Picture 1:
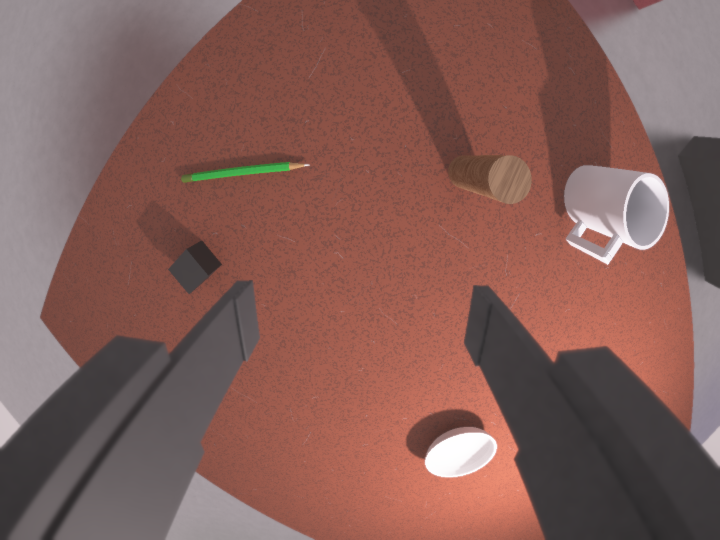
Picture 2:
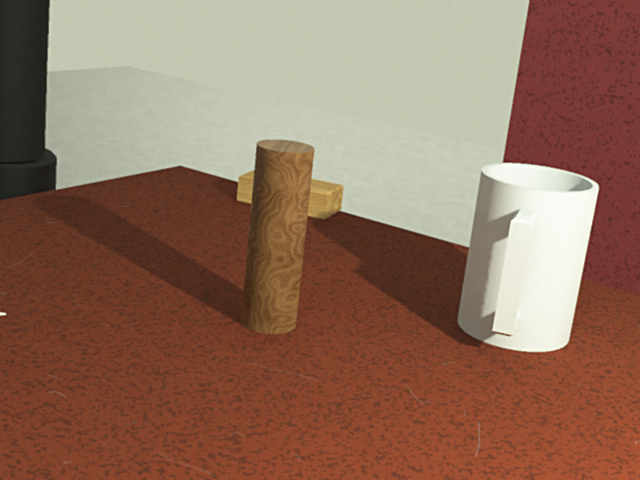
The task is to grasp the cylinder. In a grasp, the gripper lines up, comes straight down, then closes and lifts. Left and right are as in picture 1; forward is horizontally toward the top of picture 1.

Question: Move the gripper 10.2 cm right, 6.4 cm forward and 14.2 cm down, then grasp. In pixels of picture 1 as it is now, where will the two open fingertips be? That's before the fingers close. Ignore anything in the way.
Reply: (453, 142) and (538, 153)

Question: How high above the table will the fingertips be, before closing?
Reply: 8.2 cm

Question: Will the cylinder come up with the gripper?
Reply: No
